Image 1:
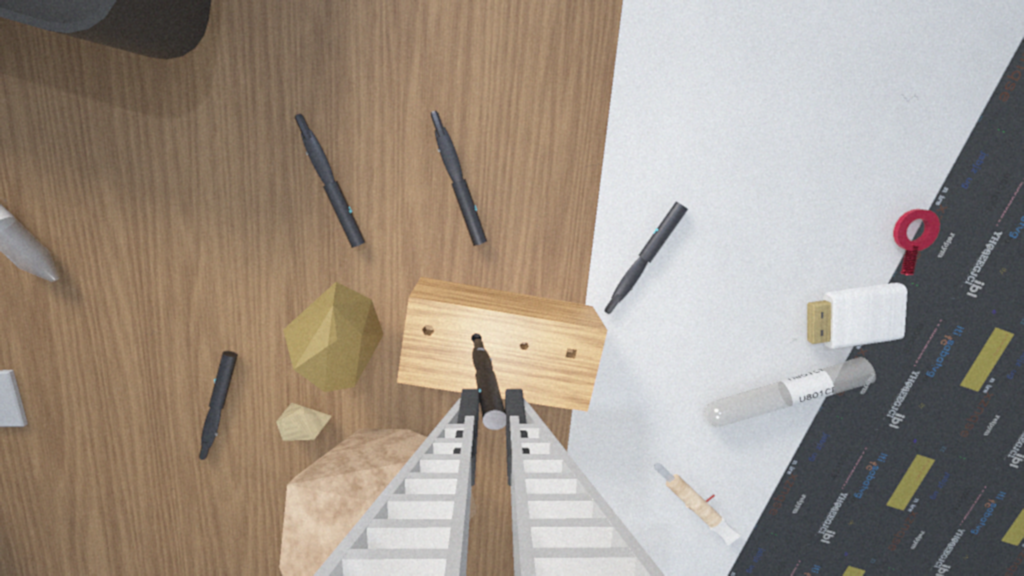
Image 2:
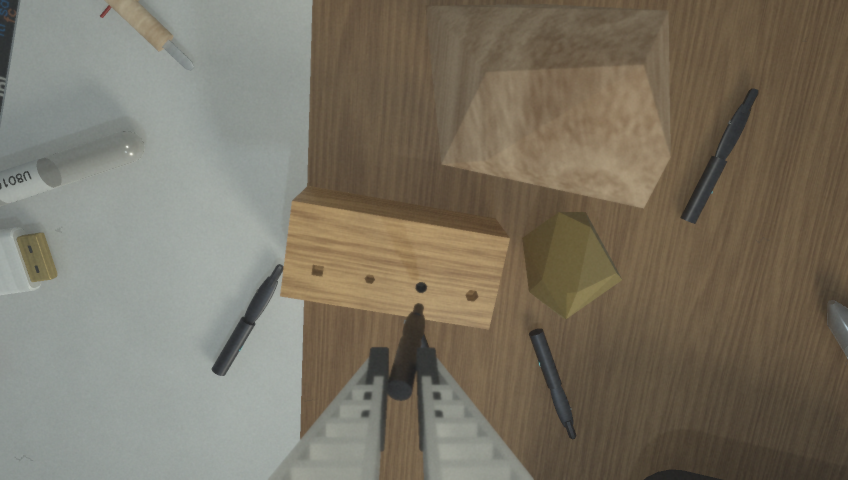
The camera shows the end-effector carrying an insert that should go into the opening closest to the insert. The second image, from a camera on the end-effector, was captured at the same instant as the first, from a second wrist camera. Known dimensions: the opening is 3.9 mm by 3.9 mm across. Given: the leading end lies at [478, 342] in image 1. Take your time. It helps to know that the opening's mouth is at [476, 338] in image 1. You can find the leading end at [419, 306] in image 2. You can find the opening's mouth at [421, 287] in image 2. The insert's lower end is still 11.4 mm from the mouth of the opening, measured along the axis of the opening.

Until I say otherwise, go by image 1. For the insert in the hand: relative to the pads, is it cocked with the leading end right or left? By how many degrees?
left, 6°
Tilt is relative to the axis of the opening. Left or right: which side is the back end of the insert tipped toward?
Right
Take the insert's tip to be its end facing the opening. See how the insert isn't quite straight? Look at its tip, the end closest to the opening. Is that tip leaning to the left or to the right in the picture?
Left
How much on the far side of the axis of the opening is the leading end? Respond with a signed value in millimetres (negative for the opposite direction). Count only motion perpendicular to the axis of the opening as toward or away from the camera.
-2.9
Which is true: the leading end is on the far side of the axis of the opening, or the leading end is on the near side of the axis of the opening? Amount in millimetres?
near side, 2.9 mm
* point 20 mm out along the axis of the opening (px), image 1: [474, 358]
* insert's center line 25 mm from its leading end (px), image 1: [484, 371]
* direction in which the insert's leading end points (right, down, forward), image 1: [-0.14, -0.26, 0.95]
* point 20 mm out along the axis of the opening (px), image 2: [423, 308]
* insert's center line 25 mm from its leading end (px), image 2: [411, 337]
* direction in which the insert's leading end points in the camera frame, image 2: [0.08, -0.25, 0.96]
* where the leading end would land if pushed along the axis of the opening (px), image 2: [418, 294]
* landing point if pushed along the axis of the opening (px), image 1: [479, 331]
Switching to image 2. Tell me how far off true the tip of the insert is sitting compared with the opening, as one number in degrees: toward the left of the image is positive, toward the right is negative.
-6°
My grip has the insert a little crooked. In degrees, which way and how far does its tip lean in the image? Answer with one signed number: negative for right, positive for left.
-6°
